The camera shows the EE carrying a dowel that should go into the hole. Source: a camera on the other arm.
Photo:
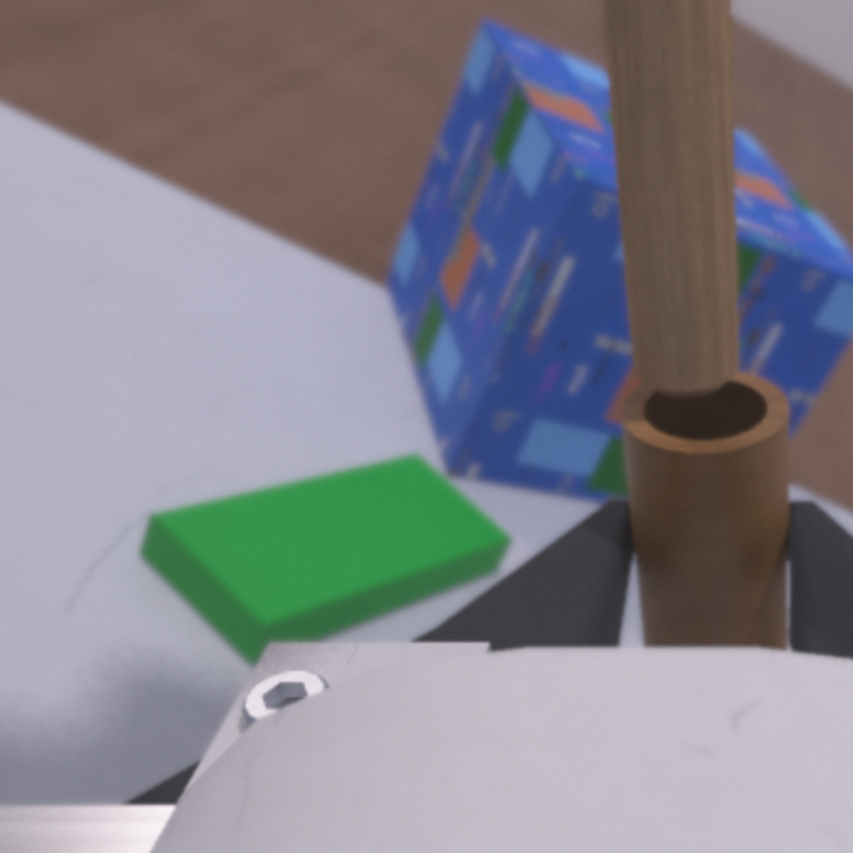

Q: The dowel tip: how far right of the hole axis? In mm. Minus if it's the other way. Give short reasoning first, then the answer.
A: Tip at (687,380), hole at (705,408)
Gap along the axis ≈ 1.1 mm
Pushed straight in, it lands at (687,390)
Its miss has a component of 17.0 px left
Scale that way ≈ 10.3 px/mm
Offset = 17.0 / 10.3 = 1.7 mm
Answer: -1.7

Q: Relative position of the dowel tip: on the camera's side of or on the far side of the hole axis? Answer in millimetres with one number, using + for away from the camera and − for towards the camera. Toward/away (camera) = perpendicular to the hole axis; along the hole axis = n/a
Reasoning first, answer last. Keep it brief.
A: Tip at (687,380), hole at (705,408)
Gap along the axis ≈ 1.1 mm
Pushed straight in, it lands at (687,390)
Its miss has a component of 17.8 px away from the camera
Scale that way ≈ 5.1 px/mm
Offset = 17.8 / 5.1 = 3.5 mm
Answer: 3.5

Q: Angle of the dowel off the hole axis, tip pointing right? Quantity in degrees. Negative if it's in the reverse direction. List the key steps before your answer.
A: Tip at (687,380)
30 mm back along its center line: (669,54)
If it were straight, that would be at (669,54)
The difference has a component of 0.0 px right
At about 12.28 px/mm, that's 0.0 / 12.28 = 0.0 mm
Its back end leans asin(0.0 / 30) = 0° that way
Answer: 0
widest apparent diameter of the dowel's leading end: 70 px
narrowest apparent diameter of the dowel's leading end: 34 px
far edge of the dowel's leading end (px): (686,364)
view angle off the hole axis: 60 deg
